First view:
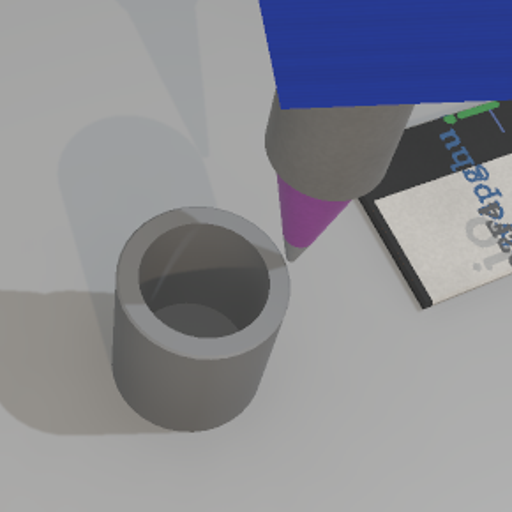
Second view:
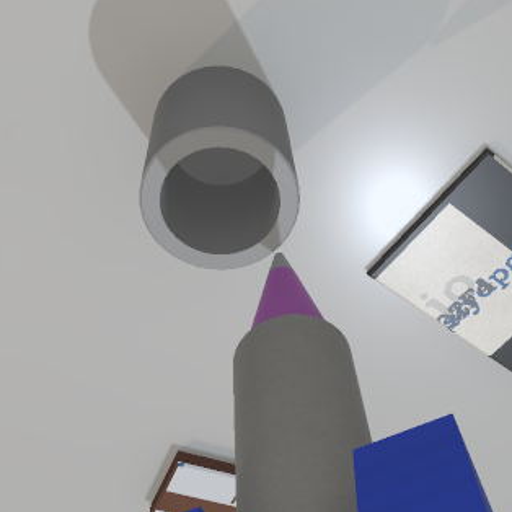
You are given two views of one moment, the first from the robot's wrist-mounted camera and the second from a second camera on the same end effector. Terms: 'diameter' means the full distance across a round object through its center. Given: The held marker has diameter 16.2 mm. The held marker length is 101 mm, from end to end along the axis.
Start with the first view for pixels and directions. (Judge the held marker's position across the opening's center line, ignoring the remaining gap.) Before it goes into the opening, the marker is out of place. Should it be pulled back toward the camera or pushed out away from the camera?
Pulled back

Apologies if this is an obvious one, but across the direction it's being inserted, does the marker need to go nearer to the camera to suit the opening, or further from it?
nearer
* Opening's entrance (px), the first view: [205, 279]
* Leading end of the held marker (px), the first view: [291, 257]
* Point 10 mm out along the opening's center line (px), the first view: [212, 245]
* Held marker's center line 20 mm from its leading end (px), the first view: [315, 183]
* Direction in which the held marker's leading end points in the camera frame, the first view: [-0.25, 0.40, 0.88]
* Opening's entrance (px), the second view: [220, 203]
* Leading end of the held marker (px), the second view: [279, 256]
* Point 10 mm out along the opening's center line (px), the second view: [220, 233]
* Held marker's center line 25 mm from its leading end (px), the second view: [290, 348]
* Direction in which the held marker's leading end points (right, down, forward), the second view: [-0.10, -0.54, 0.83]
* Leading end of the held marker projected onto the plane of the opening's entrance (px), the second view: [278, 253]
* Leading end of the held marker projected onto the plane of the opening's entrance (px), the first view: [289, 261]

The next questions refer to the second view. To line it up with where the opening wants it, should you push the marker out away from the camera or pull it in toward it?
Pull in

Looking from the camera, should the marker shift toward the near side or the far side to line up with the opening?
Near side
